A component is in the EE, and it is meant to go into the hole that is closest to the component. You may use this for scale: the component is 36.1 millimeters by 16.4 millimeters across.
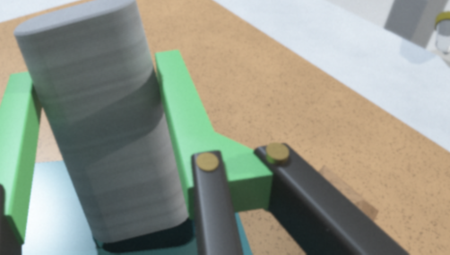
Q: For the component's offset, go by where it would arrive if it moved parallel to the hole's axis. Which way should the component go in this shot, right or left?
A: It should go right.

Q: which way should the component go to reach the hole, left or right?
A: right

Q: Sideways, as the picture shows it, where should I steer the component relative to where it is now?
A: Further right

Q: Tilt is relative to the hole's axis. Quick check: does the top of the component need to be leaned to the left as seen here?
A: No.

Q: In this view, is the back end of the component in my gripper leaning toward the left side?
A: Yes

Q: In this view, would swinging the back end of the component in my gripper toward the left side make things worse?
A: Yes

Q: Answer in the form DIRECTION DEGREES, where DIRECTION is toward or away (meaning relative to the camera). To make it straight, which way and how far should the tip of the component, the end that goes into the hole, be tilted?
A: away 14

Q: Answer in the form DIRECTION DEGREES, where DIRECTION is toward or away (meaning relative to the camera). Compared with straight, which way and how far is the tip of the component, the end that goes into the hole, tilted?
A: toward 14

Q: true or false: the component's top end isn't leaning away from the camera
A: false
